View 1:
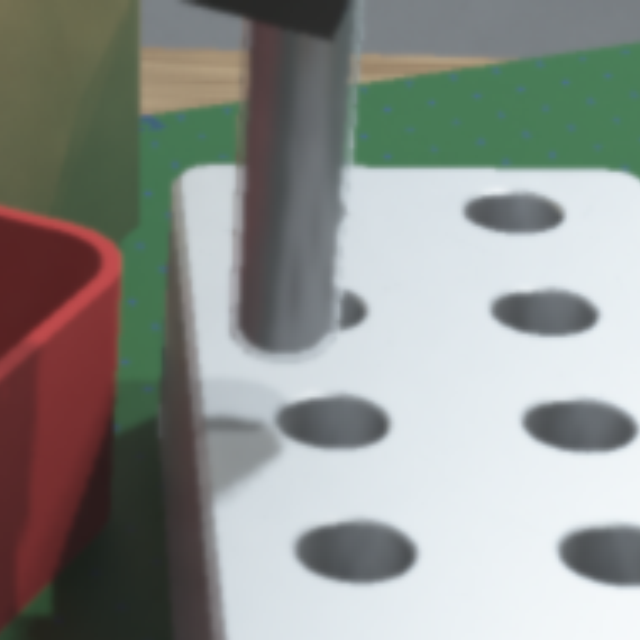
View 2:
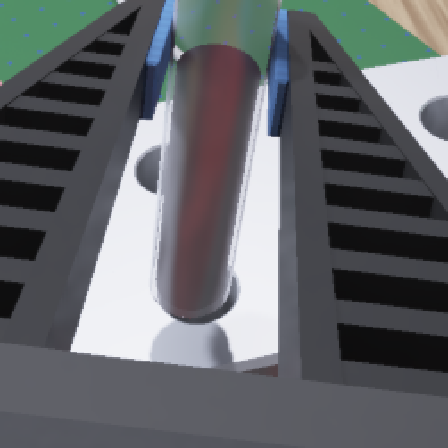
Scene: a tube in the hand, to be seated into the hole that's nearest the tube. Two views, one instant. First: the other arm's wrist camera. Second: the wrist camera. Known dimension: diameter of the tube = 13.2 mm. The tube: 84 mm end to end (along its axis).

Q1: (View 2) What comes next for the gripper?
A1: Swing the tube's top 7.5 degrees left, pivoting on its tip. Move the tube 1.6 mm right and 7.0 mm away from the camera. Then guide it straight in.
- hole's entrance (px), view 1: (332, 420)
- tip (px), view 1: (283, 335)
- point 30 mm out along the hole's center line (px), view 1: (356, 190)
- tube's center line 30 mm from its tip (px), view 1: (296, 112)
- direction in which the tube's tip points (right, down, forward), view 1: [0.04, 0.68, 0.73]
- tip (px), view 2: (189, 287)
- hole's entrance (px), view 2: (198, 289)
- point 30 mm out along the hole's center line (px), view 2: (190, 171)
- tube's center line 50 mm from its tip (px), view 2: (220, 54)
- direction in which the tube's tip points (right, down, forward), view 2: [-0.14, 0.76, 0.63]
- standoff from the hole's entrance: 10.1 mm
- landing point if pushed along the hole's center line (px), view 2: (192, 323)
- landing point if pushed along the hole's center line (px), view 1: (276, 410)
